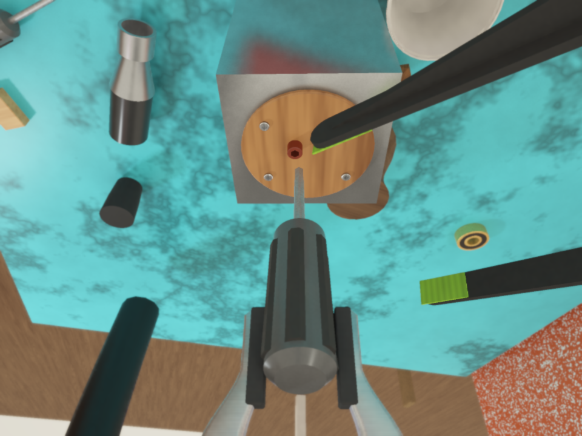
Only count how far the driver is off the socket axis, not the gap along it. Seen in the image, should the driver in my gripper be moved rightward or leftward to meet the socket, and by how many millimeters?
Leftward, 2.1 mm
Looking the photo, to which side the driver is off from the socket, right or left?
Right
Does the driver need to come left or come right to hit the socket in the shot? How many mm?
Left, 2.1 mm
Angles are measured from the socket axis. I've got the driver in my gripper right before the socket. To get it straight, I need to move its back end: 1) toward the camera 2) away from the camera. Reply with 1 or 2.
2
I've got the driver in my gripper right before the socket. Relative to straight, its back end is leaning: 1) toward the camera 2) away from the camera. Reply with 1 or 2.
1
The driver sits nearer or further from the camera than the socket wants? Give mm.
Nearer, 4.9 mm.
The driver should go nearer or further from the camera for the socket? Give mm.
Further, 4.9 mm.
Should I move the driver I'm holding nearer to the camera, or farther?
I should move it farther.
